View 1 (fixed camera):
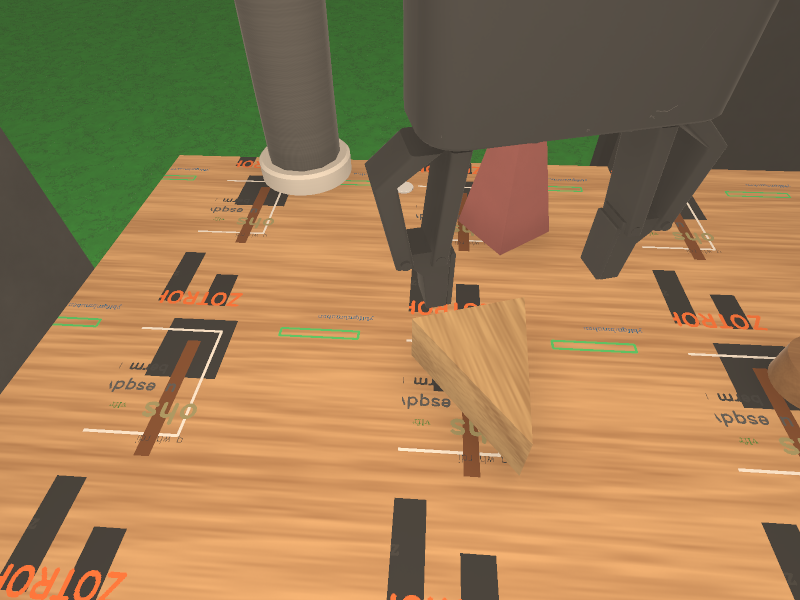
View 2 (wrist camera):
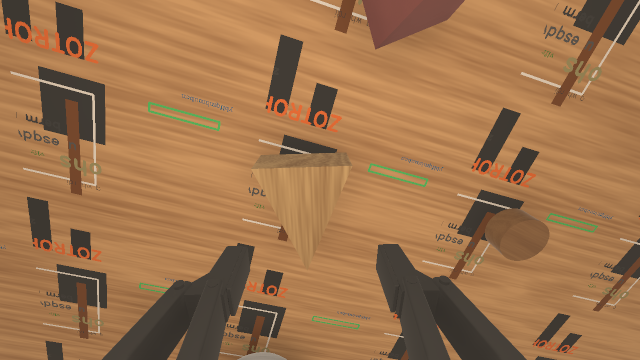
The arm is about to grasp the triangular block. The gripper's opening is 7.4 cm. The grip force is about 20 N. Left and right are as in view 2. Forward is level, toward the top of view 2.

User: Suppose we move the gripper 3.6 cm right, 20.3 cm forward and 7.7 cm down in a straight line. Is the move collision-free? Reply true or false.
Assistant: false
